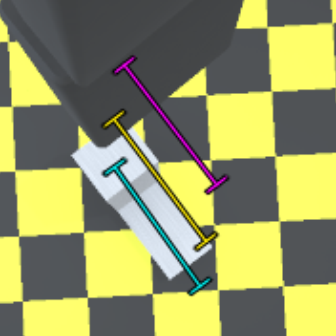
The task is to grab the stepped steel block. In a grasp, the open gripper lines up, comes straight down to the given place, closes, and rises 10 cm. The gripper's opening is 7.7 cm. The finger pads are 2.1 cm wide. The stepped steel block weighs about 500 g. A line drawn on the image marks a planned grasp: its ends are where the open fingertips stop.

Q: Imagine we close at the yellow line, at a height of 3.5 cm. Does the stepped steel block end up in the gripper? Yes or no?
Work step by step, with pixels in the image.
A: Open fingertips: (113, 119) and (206, 241)
Way in: clear.
The fingers overlap it by 3.1 cm from their tips.
Width at the pads: 2.6 cm
Once gripped, the pads press on it head-on.
Weight: about 500 g
Center of mass: (131, 184), 1.4 cm horizontally from the middle of where it's gripped
The pads can hold that.
Answer: Yes
